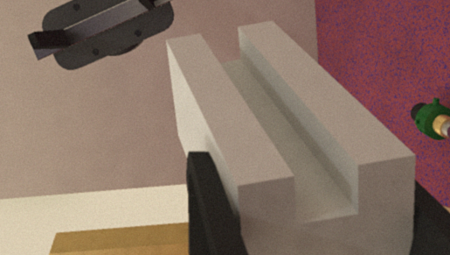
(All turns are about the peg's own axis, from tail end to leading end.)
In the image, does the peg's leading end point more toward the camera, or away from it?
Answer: away
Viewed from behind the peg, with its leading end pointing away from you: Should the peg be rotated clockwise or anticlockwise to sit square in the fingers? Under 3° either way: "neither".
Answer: clockwise
